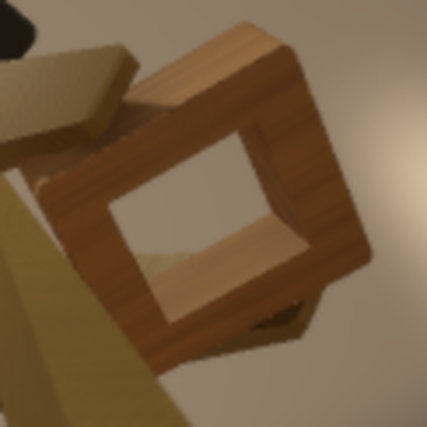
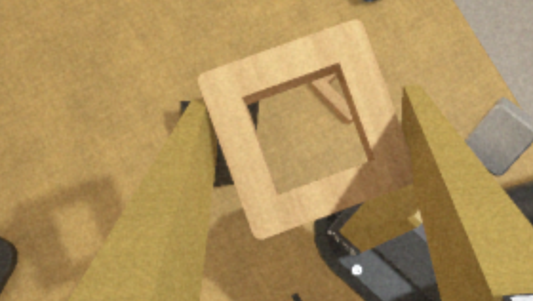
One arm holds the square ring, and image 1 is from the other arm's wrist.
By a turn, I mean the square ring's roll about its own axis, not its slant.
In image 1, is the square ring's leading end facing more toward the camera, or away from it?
toward
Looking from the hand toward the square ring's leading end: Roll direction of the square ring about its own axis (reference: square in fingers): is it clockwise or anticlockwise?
anticlockwise
